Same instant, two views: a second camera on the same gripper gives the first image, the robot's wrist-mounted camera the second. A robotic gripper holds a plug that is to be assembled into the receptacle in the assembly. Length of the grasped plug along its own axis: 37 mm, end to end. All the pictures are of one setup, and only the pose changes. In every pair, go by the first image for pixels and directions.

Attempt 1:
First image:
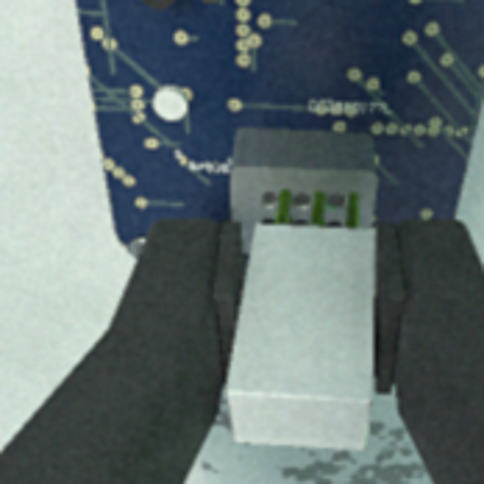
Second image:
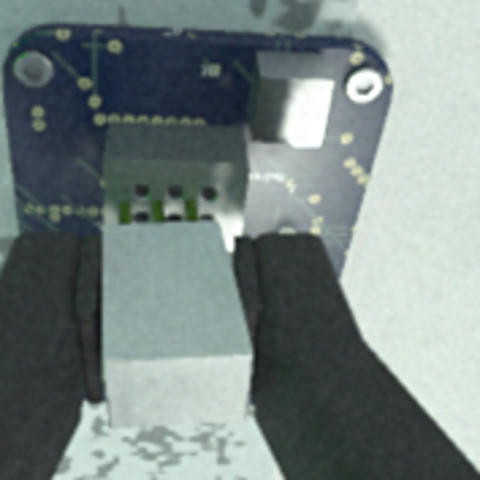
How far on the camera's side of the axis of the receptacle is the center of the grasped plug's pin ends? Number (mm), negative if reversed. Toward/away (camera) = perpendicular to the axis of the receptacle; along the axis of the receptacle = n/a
1.8
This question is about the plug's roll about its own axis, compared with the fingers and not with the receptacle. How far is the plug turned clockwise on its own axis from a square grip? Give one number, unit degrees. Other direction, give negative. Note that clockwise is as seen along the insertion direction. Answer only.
0
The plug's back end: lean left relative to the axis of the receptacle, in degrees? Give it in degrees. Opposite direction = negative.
4
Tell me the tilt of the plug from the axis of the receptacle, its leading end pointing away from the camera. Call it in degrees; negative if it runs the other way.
-5
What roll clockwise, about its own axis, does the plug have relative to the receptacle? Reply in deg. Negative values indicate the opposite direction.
-3
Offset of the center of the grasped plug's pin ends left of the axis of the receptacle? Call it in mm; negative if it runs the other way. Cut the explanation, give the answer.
-2.6
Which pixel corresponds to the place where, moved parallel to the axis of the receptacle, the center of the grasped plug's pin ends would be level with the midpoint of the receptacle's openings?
(319, 204)
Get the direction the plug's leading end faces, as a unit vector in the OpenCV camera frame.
[0.07, -0.74, 0.67]

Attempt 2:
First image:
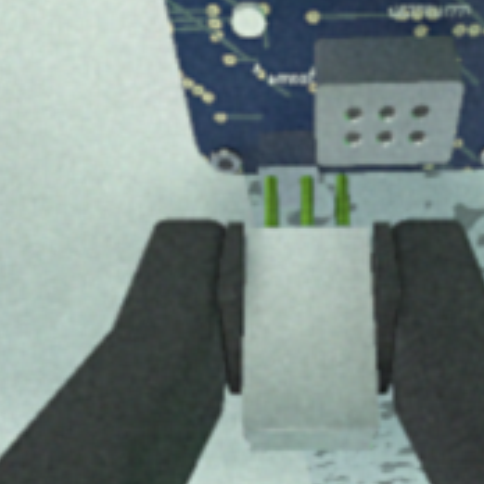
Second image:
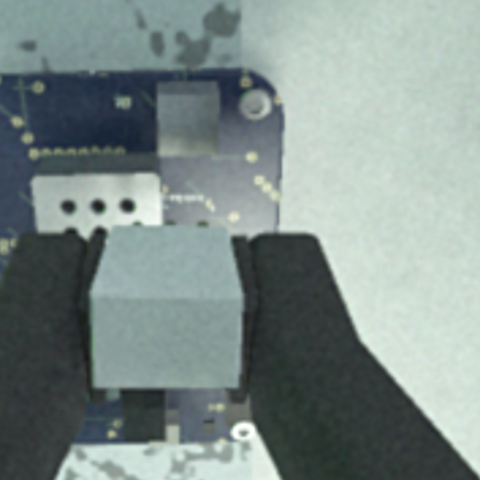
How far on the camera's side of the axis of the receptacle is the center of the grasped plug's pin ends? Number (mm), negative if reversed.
-0.5
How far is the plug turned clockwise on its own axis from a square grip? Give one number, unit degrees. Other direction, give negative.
0
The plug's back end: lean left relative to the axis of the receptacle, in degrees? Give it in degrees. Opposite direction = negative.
0
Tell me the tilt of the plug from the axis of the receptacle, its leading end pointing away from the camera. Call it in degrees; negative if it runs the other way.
-9
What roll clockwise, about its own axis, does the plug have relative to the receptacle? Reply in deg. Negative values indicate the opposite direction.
2
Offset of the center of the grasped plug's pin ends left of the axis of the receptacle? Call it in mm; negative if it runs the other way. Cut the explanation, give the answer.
12.4
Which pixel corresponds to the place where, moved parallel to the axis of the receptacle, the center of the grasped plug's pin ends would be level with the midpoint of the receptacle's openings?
(306, 133)
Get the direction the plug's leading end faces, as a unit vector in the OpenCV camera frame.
[-0.01, -0.90, 0.44]

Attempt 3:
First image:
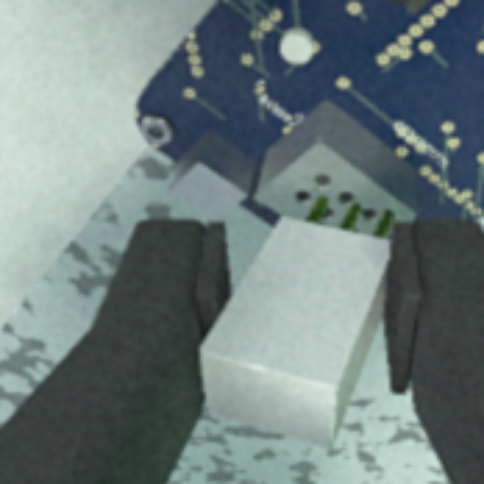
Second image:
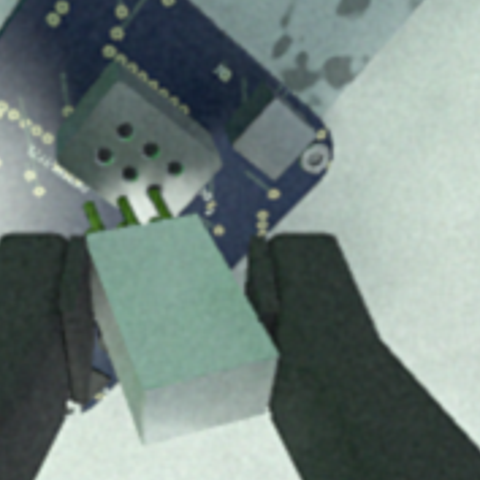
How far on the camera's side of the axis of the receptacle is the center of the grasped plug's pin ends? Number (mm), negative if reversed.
4.9
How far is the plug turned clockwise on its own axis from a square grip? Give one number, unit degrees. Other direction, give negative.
2
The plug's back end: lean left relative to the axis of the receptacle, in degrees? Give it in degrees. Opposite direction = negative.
12
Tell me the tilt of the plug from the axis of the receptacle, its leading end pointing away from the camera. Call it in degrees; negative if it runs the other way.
9
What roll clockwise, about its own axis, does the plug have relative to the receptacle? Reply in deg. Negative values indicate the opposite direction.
-41
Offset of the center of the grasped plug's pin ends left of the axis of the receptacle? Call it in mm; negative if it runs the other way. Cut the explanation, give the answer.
-3.2
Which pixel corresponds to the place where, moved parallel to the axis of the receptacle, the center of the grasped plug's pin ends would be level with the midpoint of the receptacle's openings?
(358, 186)
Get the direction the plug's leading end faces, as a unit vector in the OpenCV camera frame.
[0.32, -0.62, 0.72]
